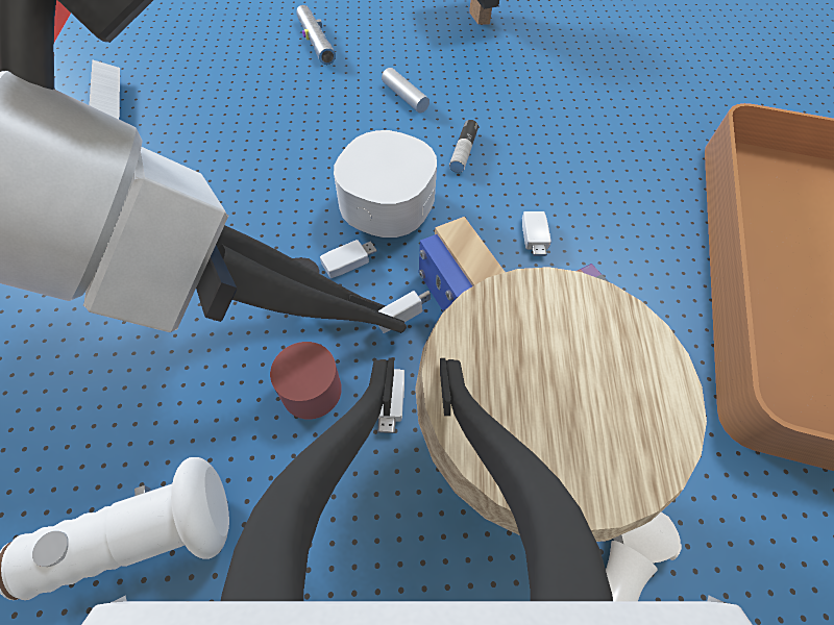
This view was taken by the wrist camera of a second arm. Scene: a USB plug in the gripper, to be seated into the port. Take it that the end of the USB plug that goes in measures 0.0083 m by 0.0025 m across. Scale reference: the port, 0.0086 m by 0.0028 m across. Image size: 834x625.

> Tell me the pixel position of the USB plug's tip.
[429, 294]

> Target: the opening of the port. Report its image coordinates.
[438, 282]

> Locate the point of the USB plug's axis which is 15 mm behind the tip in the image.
[405, 308]

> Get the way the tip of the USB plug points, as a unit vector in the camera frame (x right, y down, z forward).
[0.85, -0.49, 0.18]

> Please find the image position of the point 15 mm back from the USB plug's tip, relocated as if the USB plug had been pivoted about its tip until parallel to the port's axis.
[404, 305]

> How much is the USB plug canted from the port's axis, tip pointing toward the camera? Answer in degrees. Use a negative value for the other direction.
4.0

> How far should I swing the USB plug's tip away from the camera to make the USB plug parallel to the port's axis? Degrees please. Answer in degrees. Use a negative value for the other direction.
4.0

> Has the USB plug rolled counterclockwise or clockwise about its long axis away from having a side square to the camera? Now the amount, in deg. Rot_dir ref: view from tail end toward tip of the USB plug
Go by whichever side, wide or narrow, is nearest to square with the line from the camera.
Hard to tell from this view: somewhere between 2.0° clockwise and 30.0° counterclockwise. I'd look again from closer, or from another side.

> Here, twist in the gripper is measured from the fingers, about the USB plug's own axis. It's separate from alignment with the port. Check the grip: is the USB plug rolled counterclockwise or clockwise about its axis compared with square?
clockwise

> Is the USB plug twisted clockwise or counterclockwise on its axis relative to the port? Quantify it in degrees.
Unclear from this view: probably between 16.0° clockwise and 16.0° counterclockwise. A closer look or another angle would help.

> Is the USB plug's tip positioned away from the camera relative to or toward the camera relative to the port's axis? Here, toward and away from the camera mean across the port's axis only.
away

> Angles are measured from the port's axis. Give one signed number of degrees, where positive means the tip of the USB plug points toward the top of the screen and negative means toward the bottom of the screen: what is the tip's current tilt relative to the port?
7.2

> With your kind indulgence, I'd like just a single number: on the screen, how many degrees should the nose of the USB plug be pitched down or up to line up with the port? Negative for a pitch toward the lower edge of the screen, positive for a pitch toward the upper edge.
-7.2°
